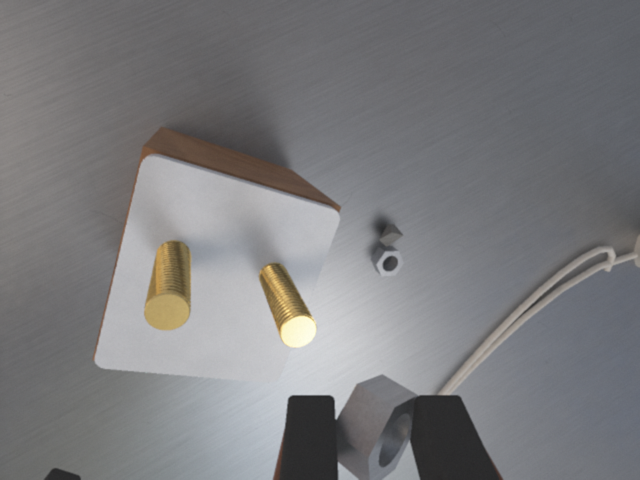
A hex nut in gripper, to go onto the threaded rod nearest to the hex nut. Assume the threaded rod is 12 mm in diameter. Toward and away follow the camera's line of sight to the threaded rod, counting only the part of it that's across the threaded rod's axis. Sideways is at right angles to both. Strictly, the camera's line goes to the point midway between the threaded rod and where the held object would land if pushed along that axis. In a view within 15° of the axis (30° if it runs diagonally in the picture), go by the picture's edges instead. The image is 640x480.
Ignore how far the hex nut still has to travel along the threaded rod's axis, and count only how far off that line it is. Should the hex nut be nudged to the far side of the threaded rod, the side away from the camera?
No
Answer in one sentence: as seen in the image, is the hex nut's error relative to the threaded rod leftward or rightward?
Its error is rightward.
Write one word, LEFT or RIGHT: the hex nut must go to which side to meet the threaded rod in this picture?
LEFT
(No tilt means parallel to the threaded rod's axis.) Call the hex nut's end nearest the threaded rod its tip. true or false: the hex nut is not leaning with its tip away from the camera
true
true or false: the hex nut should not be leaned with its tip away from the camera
false
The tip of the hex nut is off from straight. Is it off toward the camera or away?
toward
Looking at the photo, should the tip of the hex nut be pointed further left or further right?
It should be pointed further right.
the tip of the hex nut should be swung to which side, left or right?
right
